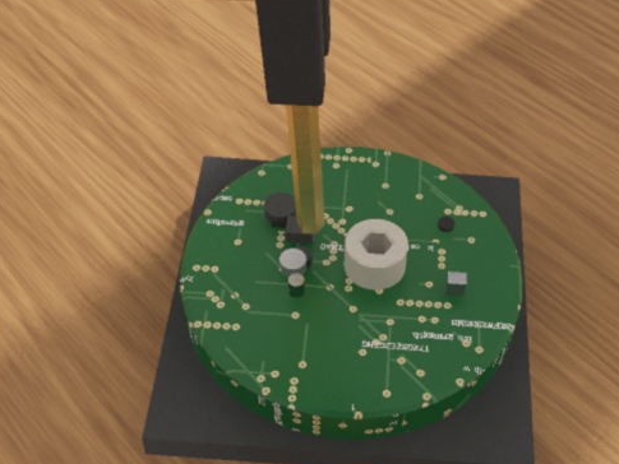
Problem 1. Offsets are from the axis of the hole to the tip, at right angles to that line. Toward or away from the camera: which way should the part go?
Toward the camera
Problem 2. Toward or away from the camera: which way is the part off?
Away from the camera
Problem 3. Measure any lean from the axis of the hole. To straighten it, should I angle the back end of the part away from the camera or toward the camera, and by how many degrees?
Away from the camera, 4 degrees
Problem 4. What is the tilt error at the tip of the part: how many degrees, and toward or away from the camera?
4° away from the camera
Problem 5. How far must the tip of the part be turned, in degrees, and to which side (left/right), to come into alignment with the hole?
2 degrees, left
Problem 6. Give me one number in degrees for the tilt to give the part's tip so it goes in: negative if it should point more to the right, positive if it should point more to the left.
+2°
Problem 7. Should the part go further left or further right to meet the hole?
right
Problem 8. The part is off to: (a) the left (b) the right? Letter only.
a
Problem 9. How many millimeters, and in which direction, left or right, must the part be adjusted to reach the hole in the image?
14.4 mm, right
